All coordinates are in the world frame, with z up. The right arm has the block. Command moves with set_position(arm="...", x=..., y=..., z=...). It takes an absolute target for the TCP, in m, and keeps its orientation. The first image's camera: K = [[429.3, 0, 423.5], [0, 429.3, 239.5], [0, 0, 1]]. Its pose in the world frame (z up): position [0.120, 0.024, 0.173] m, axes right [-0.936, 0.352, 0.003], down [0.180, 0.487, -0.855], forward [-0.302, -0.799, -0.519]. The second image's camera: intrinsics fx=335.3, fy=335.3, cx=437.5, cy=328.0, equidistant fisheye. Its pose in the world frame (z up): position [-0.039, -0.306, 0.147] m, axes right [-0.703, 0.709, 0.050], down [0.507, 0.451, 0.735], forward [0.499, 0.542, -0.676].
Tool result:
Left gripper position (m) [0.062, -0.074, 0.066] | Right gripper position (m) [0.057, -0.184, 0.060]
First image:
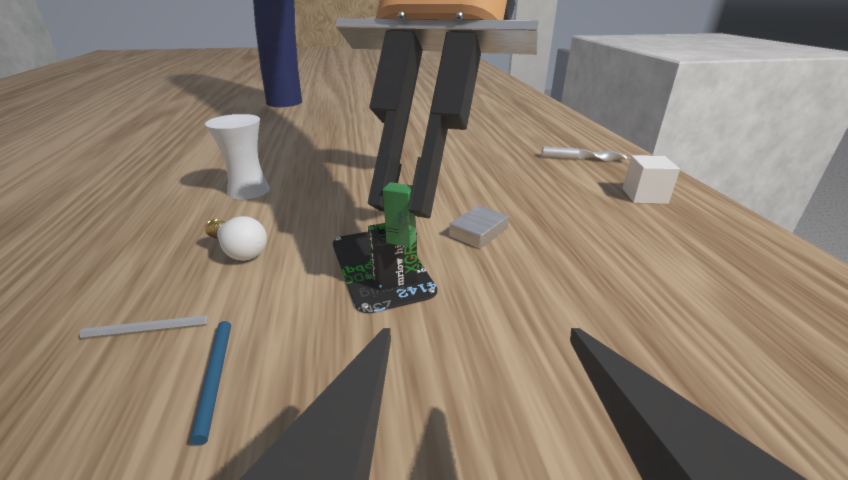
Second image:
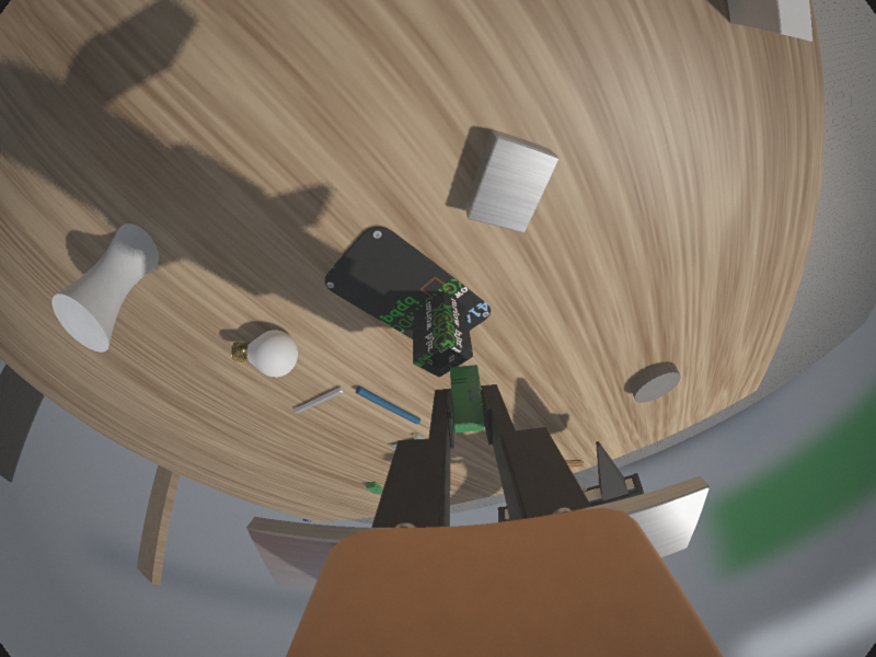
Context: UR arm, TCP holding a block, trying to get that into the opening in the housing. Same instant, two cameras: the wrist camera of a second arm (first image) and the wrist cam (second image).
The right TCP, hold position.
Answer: set_position(arm="right", x=0.057, y=-0.184, z=0.060)
